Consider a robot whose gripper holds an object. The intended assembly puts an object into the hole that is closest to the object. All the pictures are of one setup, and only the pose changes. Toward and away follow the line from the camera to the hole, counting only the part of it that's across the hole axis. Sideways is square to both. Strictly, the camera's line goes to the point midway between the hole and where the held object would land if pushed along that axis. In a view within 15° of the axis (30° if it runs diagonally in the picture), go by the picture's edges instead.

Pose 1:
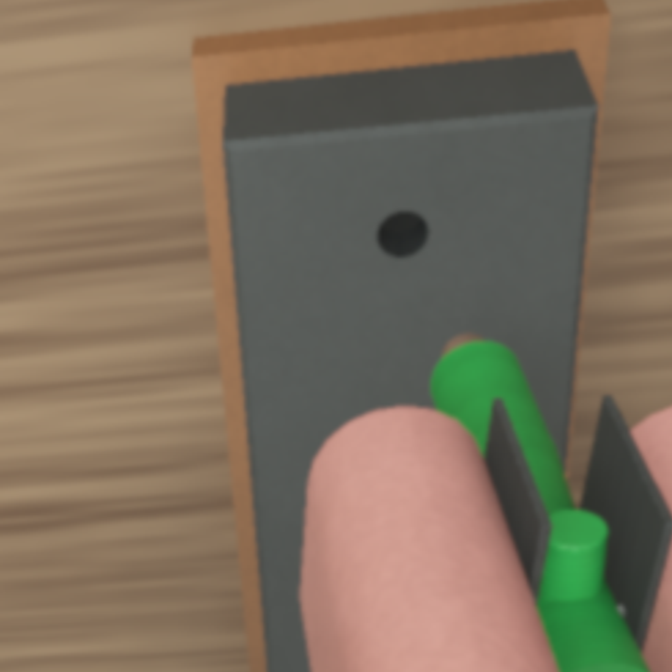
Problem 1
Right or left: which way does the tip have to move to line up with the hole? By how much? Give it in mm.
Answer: Left, 4 mm
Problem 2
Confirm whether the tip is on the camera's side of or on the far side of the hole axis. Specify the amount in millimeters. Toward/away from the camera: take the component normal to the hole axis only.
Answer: Far side, 7 mm
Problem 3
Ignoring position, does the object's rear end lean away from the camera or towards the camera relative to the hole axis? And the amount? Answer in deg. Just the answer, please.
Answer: Towards, 2 degrees
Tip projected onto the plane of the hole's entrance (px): [453, 290]
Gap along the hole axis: 11 mm

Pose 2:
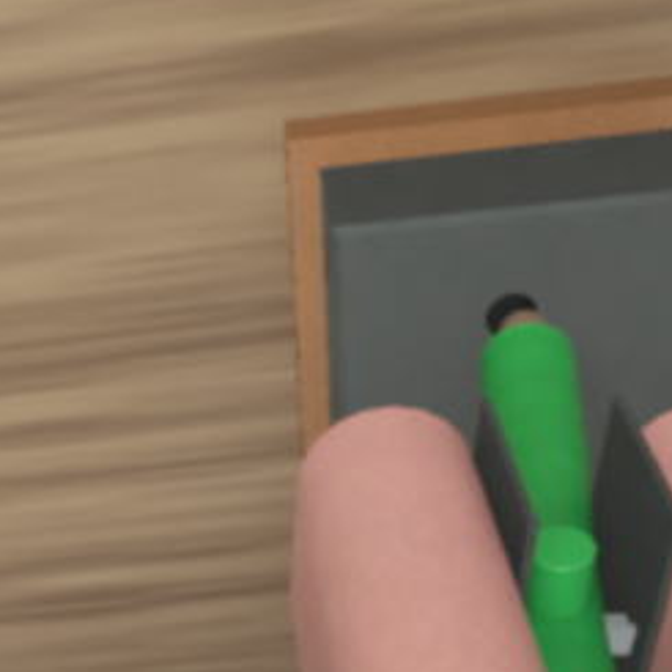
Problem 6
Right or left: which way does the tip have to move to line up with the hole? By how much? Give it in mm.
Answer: Left, 1 mm
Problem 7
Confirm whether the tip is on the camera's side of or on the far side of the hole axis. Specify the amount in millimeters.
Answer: Camera's side, 1 mm
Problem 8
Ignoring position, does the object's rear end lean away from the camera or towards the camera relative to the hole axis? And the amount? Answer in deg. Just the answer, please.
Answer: Away, 1 degree
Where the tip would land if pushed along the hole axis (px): [514, 303]
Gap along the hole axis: 5 mm

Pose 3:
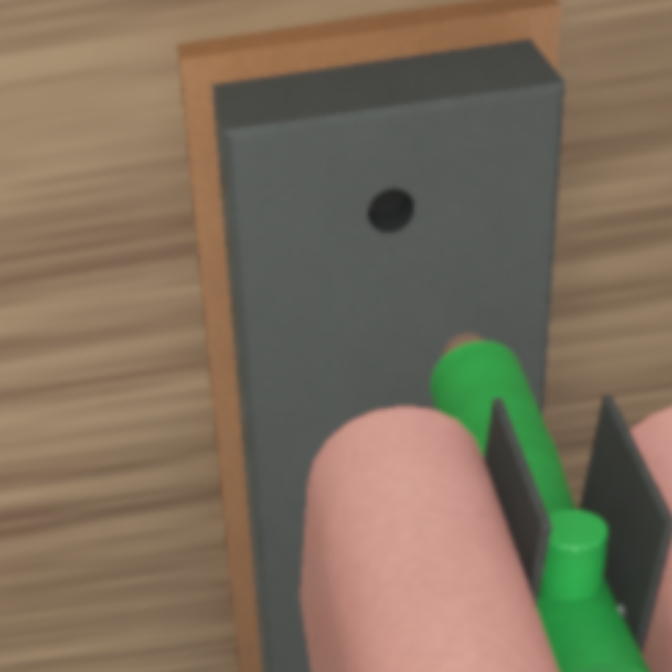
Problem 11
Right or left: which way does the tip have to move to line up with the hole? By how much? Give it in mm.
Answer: Left, 1 mm
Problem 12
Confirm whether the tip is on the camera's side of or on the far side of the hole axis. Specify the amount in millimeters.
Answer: Far side, 4 mm
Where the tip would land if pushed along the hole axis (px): [415, 243]
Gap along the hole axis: 22 mm

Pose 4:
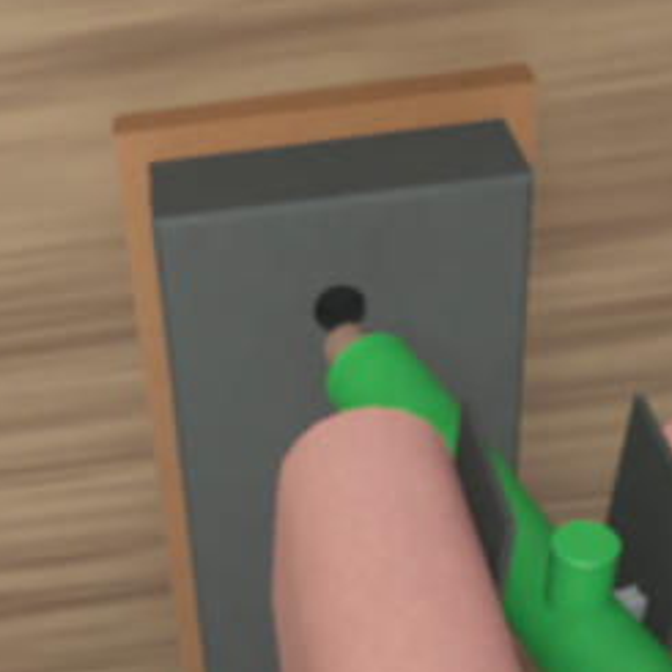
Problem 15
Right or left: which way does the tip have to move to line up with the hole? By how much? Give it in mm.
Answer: 0 mm
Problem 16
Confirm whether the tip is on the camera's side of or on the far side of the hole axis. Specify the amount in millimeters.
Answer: Far side, 1 mm
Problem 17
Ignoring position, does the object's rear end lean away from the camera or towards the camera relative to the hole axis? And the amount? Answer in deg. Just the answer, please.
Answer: Away, 10 degrees
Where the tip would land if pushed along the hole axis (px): [338, 320]
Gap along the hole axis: 4 mm

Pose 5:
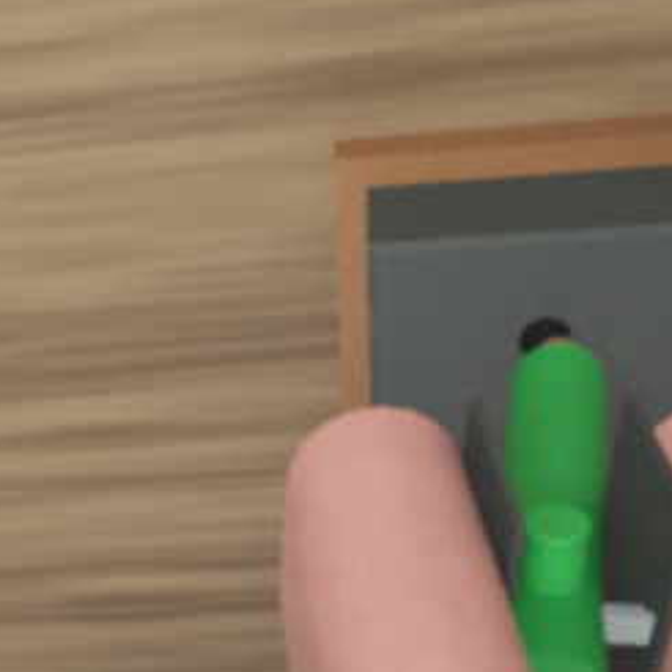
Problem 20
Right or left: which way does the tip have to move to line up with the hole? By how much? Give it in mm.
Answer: Left, 1 mm
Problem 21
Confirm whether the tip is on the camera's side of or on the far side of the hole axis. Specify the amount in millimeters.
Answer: Camera's side, 1 mm
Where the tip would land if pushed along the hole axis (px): [552, 330]
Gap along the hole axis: 5 mm

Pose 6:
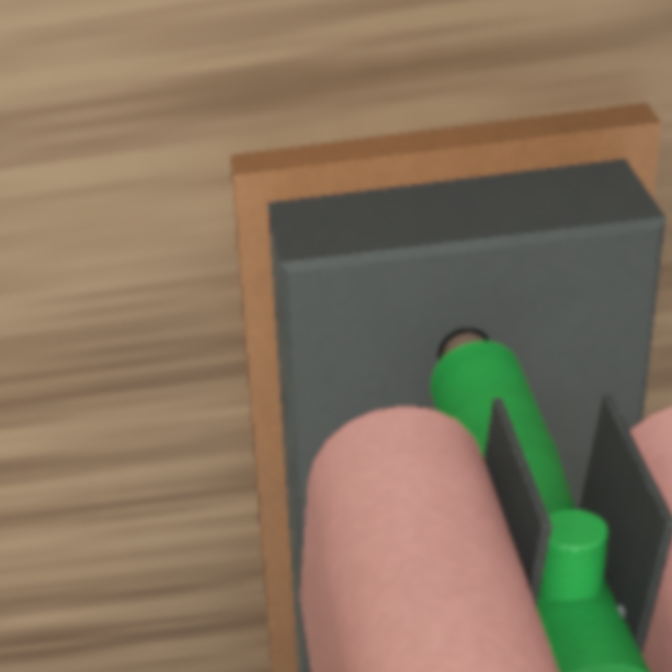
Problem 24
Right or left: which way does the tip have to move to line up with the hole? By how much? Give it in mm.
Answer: 0 mm
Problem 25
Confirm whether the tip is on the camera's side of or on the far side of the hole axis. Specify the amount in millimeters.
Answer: 0 mm
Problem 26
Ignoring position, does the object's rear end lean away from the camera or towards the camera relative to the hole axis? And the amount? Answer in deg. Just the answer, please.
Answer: 0 degrees
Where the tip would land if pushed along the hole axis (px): [464, 350]
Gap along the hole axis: 0 mm

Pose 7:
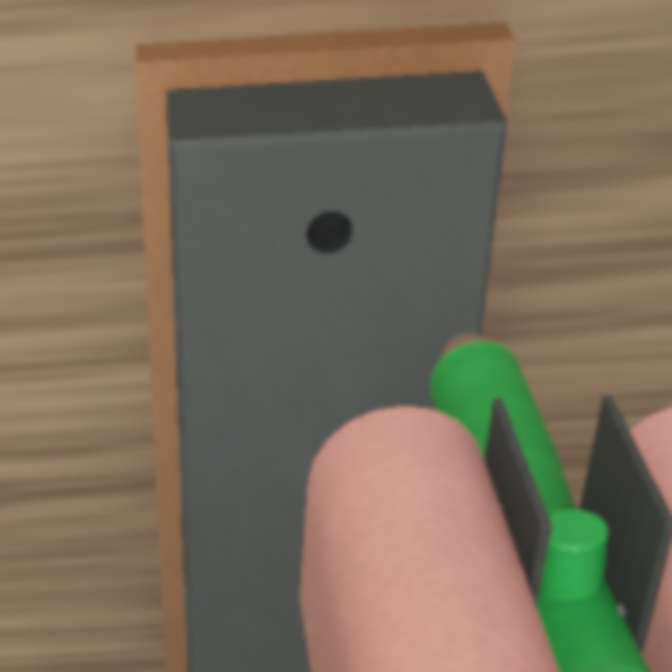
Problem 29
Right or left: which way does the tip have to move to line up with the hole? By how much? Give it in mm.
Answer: Left, 9 mm
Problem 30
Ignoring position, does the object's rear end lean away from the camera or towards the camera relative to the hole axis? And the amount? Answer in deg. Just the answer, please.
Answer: Towards, 2 degrees
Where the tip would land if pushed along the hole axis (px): [424, 232]
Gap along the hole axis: 23 mm

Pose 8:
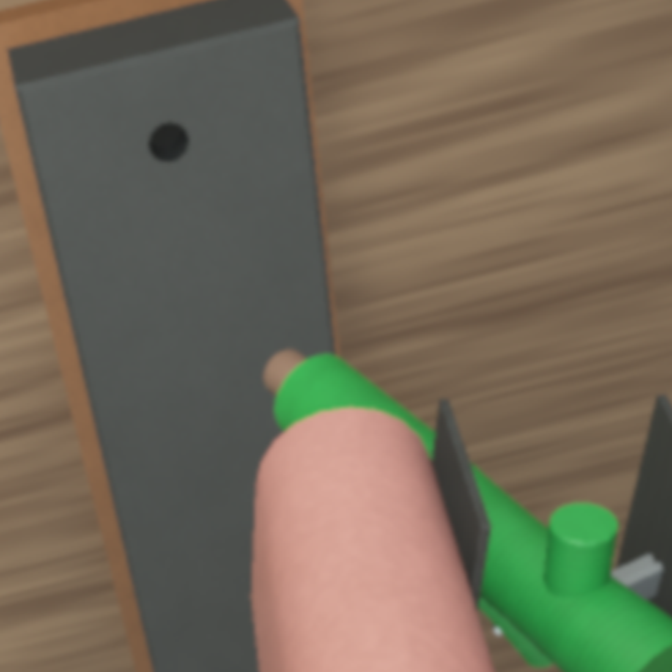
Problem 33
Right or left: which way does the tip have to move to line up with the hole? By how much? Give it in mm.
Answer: Left, 2 mm
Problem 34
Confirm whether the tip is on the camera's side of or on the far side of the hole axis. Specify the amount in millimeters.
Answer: Far side, 1 mm
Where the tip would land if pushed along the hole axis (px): [187, 142]
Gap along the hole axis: 53 mm
